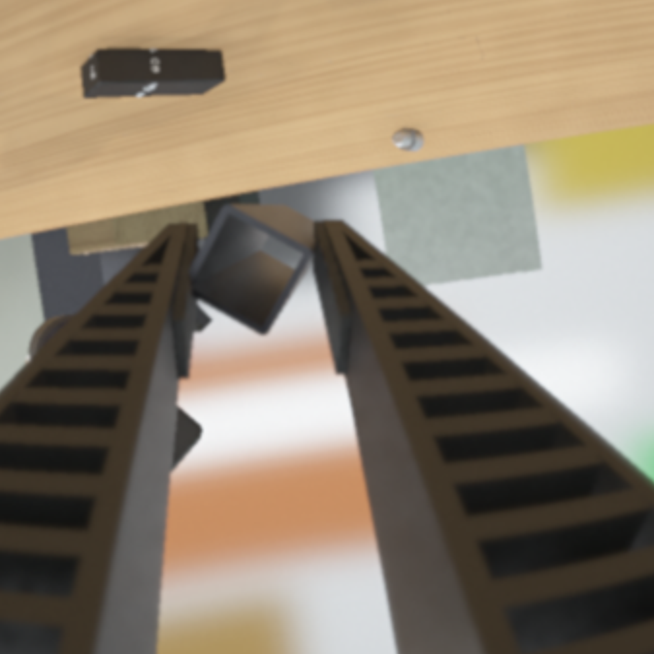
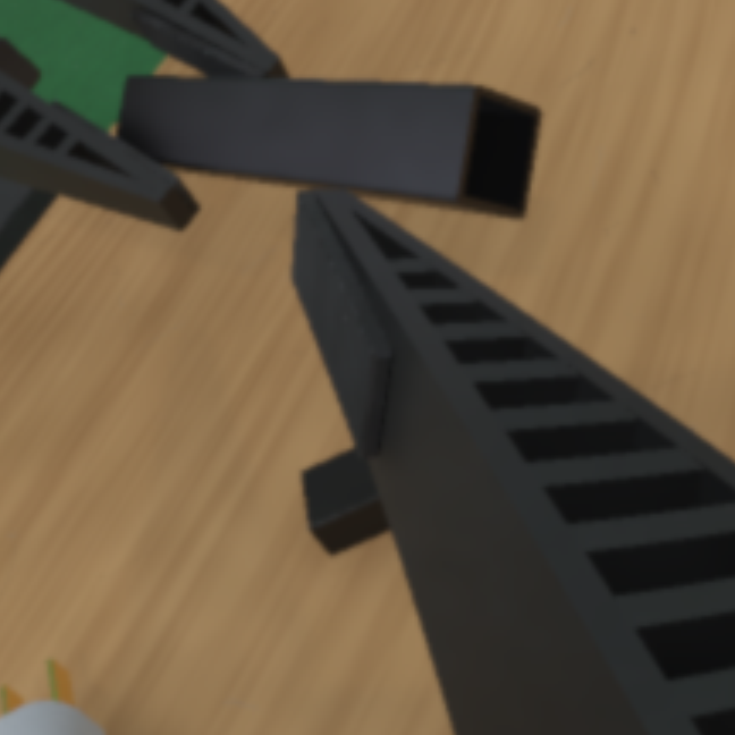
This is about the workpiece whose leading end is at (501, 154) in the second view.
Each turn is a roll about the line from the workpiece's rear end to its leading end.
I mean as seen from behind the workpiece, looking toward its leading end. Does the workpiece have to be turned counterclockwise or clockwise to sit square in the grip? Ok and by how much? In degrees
counterclockwise, 29.5°
